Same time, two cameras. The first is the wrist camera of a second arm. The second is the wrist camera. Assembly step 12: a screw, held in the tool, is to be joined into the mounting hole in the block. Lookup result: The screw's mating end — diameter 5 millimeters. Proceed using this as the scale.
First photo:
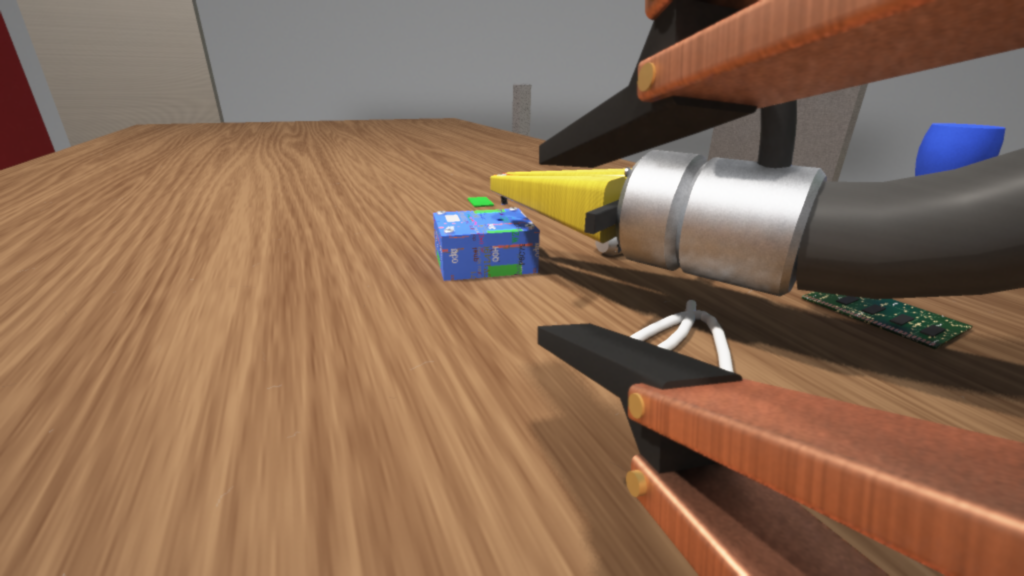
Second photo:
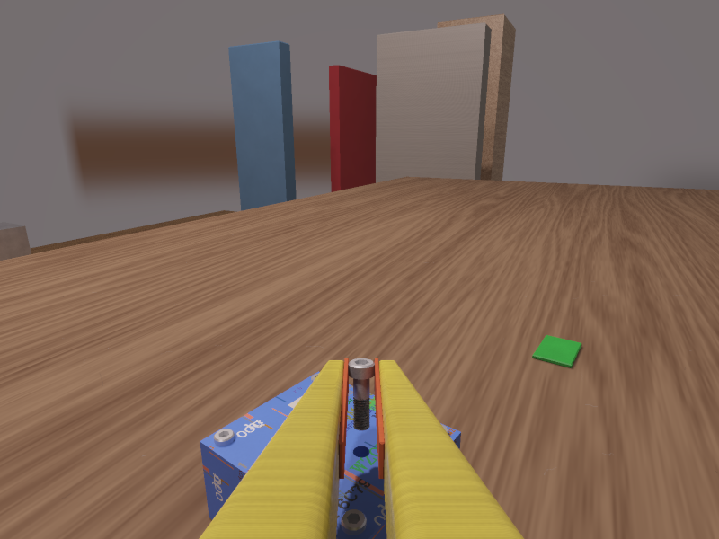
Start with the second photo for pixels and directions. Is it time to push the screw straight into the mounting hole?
No. Tilt the screw's back end 9° toward the viewer, pivoting on its tip. Move the screw 4 mm away from the viewer. Then push it straight in.
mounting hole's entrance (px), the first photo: (500,220)
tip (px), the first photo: (504,204)
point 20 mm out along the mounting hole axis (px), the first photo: (500,191)
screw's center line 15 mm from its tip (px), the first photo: (502,182)
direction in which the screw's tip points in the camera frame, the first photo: [0.11, 0.94, 0.33]
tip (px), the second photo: (361,427)
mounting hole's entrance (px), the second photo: (361,451)
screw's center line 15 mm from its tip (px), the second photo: (361,378)
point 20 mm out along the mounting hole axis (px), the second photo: (361,395)
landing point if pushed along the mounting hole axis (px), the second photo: (361,460)
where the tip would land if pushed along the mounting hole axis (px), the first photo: (504,220)
